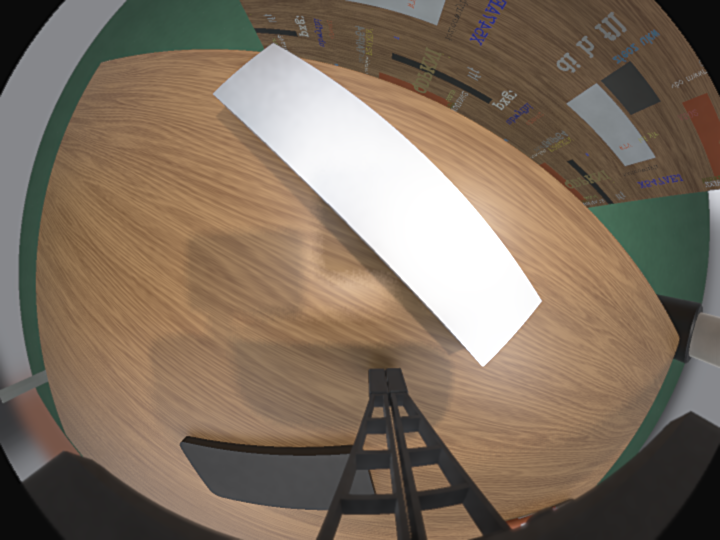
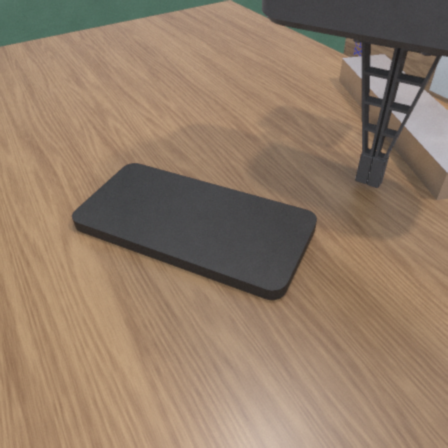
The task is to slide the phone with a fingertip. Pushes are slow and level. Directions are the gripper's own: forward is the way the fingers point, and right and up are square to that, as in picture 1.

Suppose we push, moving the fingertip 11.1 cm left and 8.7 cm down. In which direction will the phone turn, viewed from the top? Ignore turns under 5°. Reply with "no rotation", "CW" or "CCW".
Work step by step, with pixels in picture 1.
The push goes from (384, 375) to (225, 463).
In picture 1, it goes mostly left.
The center of mass is at (271, 480).
The push's line passes above the center of mass.
Pushing left, above the center of mass, turns it counterclockwise.
Answer: CCW
